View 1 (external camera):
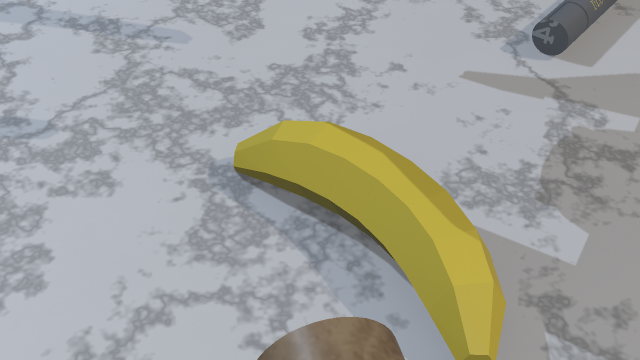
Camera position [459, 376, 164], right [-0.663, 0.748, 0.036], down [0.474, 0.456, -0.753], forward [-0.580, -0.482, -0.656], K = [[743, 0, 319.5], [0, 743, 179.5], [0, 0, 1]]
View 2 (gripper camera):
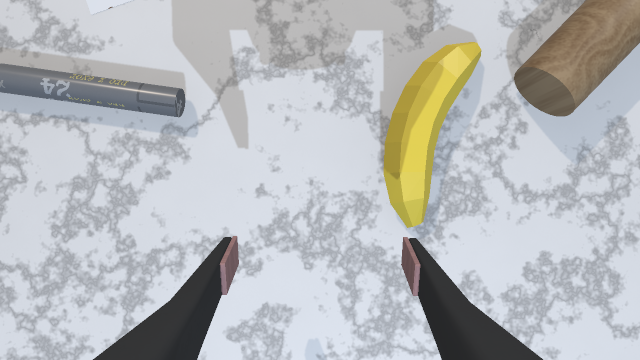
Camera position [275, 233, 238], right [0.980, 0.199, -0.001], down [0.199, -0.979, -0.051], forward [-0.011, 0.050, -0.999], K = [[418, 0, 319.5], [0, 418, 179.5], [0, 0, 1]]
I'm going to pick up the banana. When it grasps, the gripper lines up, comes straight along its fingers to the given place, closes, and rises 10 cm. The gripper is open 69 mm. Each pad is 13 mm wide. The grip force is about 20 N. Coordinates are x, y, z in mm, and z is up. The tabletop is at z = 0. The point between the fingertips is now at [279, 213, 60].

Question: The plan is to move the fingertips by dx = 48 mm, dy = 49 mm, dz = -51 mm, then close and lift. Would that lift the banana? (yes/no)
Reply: yes

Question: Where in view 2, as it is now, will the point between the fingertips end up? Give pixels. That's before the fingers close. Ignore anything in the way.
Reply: [424, 169]

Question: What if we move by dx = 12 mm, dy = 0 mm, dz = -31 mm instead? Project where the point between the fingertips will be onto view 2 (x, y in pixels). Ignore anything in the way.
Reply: [343, 247]

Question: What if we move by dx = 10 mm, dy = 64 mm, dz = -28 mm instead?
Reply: [366, 120]

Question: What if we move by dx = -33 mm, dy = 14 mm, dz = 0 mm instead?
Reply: [251, 203]

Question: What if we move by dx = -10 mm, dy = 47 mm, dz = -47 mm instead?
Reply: [318, 149]

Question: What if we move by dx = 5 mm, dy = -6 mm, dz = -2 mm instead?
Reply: [329, 266]

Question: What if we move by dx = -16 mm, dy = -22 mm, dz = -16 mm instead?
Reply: [277, 286]

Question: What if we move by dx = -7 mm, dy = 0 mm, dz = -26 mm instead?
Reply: [307, 241]
